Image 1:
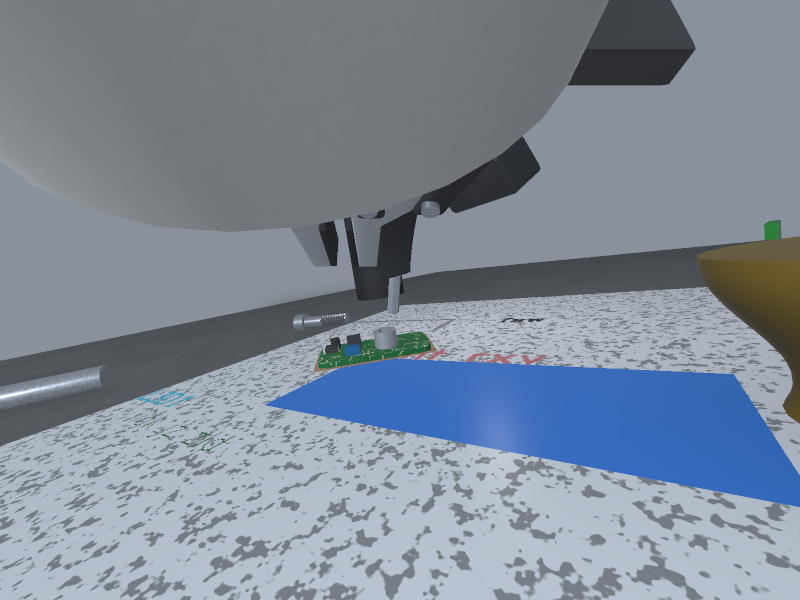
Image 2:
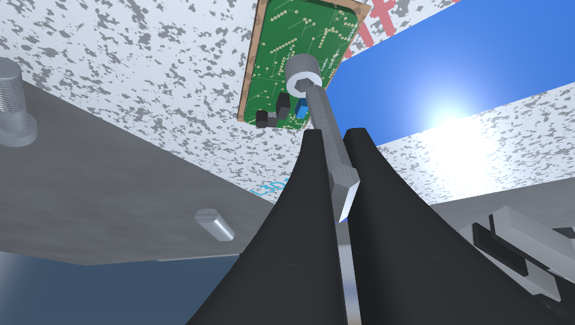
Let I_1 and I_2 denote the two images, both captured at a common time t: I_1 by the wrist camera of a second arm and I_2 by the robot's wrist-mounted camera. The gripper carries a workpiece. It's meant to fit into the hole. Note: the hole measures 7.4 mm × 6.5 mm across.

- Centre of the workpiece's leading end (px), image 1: (393, 312)
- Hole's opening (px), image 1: (384, 330)
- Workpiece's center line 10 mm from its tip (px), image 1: (394, 294)
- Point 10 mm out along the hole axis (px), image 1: (381, 312)
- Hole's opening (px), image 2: (304, 85)
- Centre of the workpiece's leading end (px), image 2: (314, 92)
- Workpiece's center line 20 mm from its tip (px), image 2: (328, 136)
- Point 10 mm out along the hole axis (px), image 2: (307, 107)
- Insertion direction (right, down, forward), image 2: [-0.07, -0.87, 0.50]
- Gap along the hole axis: 9.1 mm
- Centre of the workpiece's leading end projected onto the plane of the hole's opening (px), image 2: (311, 72)
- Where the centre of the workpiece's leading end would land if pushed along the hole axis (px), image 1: (395, 328)
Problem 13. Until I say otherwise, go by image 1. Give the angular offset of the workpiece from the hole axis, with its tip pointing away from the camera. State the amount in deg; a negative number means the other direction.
-1
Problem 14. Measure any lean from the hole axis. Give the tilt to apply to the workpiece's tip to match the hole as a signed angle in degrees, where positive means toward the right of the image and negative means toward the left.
+11°
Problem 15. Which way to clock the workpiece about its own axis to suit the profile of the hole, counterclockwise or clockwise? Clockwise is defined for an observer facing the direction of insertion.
Clockwise
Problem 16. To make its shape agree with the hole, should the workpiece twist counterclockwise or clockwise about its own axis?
Clockwise
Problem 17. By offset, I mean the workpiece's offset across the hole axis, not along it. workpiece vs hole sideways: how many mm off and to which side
6.2 mm, right
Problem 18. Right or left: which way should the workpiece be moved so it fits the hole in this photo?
left
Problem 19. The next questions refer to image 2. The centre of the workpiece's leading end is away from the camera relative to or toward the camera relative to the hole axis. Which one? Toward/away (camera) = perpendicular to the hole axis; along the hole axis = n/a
Toward
